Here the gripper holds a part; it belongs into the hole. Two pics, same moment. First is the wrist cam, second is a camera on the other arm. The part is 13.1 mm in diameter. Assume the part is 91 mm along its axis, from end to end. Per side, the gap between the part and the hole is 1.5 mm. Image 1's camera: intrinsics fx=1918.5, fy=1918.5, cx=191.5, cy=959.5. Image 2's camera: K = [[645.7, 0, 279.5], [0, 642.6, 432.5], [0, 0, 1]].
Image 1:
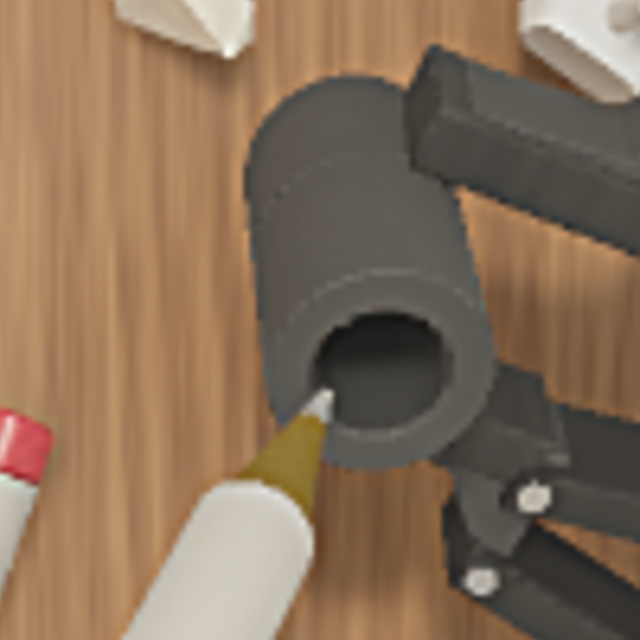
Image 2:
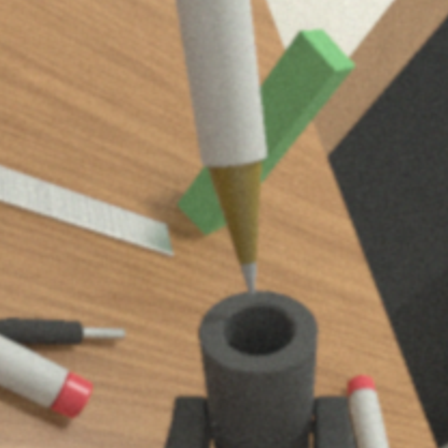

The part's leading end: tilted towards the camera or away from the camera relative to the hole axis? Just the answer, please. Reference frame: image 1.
Away
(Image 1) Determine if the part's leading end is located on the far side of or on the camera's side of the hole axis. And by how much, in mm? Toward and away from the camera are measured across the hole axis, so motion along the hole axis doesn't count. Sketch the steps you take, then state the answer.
Image 1: leading end at (326, 393), hole at (380, 376)
Image 2: leading end at (251, 292), hole at (258, 328)
Let g be the gap along the axis, d the offset away from image 1's camera, and s the offset to the right in image 1
s ≈ -6.3 mm
In image 1 it looks 0.6 mm out along the axis: 0.57 g + 0.82 d + 0.02 s = 0.6
In image 2 it looks 8.0 mm out along the axis: 0.73 g - 0.34 d - 0.59 s = 8.0
Solving: g = 4.7 mm, d = -2.4 mm
Final answer: Camera's side, 2.4 mm
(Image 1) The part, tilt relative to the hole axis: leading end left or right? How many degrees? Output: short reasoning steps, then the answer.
Leading end at (326, 393)
30 mm back along its center line: (246, 547)
If it were straight, that would be at (350, 563)
The difference has a component of 100.1 px left
At about 9.71 px/mm, that's 100.1 / 9.71 = 10.3 mm
Its back end leans asin(10.3 / 30) = 20° that way, so its leading end points right
Final answer: Right, 20°
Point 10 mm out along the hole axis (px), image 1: (389, 428)
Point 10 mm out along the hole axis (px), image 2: (257, 293)
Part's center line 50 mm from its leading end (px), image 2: (216, 29)
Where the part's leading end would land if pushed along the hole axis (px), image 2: (252, 308)
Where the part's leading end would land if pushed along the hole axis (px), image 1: (323, 369)
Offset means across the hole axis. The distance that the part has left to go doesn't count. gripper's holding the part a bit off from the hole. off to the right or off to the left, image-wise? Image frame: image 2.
to the left
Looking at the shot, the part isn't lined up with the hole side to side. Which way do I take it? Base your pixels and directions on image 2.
Right
